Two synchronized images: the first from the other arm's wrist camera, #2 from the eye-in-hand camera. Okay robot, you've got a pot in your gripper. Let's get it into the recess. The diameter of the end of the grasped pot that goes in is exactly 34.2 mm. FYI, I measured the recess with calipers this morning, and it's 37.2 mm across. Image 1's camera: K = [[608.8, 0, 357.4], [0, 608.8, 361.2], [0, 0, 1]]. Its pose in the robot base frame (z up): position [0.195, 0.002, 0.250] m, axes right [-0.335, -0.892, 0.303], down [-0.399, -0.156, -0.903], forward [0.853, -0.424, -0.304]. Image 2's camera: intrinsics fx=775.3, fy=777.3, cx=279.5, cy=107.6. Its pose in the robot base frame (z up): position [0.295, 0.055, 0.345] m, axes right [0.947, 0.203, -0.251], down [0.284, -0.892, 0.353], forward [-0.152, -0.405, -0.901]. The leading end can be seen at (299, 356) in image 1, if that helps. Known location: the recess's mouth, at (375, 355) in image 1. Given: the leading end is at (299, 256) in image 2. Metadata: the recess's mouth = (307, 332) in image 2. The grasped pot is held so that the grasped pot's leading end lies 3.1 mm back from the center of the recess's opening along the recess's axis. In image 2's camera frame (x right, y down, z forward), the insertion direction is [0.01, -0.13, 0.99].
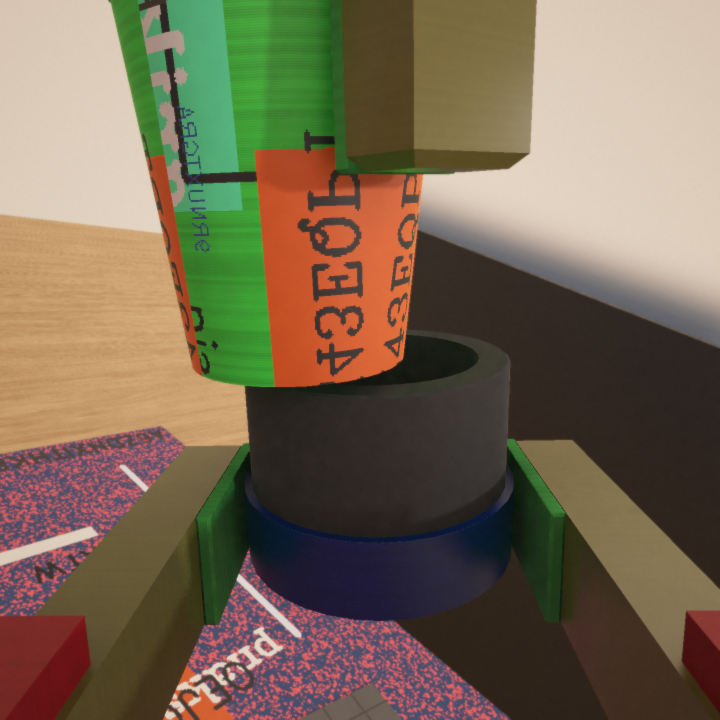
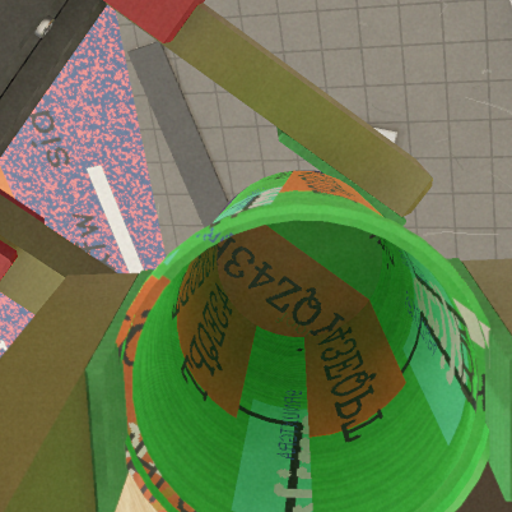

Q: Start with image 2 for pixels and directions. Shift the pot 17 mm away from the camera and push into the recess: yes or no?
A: Yes. It's already straight, so go ahead.
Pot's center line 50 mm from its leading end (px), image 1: (281, 19)
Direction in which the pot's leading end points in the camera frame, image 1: [0.03, 0.97, 0.26]
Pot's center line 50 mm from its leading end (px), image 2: (304, 377)
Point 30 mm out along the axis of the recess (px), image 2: (312, 408)
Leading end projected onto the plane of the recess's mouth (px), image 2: (299, 251)
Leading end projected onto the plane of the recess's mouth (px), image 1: (300, 374)
